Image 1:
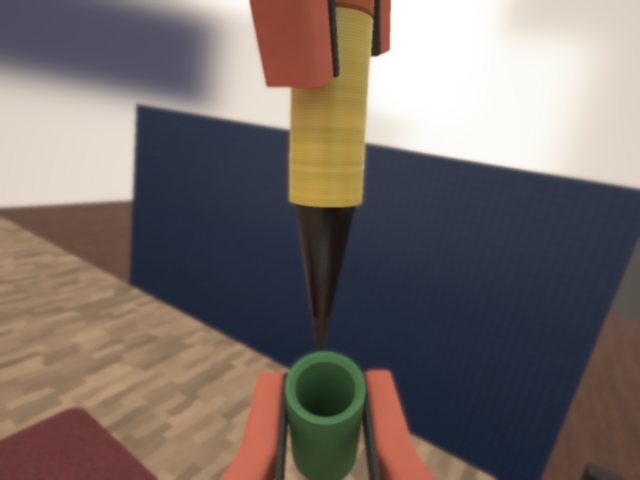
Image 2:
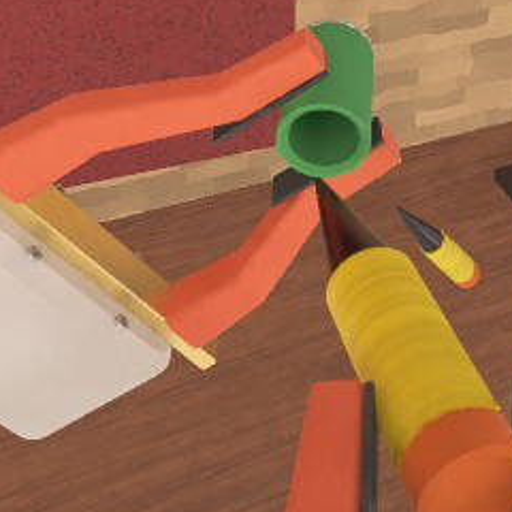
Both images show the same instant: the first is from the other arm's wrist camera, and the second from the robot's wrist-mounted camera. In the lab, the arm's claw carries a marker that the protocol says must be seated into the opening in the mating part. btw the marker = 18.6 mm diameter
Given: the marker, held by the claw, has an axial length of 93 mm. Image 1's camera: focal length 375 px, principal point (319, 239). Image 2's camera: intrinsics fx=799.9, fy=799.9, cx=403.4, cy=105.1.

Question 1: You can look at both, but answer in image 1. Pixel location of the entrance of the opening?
(325, 385)
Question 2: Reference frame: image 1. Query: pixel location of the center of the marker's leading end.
(320, 347)
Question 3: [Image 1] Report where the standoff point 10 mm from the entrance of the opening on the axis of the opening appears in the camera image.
(325, 365)
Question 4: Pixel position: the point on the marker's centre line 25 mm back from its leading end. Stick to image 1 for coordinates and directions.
(323, 264)
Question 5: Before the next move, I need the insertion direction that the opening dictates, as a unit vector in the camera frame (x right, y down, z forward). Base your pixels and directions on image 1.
[0.00, 0.80, 0.59]
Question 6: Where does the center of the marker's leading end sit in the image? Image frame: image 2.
(318, 180)
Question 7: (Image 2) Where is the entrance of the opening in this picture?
(323, 142)
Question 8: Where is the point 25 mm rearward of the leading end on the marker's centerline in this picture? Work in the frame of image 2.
(347, 237)
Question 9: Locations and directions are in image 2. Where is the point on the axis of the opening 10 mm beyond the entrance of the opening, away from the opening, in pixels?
(320, 167)
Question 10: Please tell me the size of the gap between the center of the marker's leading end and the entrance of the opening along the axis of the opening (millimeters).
17.2
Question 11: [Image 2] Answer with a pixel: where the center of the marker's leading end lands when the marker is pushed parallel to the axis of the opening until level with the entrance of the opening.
(323, 136)
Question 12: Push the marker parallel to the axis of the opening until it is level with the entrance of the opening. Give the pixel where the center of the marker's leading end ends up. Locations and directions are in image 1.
(320, 382)
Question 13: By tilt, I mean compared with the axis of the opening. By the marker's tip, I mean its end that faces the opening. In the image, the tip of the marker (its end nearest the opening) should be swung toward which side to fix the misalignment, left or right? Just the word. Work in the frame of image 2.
right
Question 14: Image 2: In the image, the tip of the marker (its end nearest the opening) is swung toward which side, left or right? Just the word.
left
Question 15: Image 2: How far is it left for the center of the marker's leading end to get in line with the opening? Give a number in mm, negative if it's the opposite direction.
-0.3
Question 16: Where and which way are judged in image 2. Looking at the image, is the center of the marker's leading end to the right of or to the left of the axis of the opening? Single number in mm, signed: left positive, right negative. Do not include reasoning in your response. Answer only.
0.3
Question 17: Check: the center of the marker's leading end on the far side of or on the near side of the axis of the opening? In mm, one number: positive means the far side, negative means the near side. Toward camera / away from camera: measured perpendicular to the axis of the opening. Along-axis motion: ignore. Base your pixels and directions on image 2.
-1.9
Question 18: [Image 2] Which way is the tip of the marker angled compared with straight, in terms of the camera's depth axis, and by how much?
Away from the camera, 12°
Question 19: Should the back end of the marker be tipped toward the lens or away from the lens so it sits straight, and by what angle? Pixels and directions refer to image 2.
Away from the lens, 12°
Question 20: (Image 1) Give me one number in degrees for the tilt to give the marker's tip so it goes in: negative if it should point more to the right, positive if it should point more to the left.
-2°
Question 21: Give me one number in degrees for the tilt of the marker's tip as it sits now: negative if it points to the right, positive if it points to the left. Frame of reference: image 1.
+2°
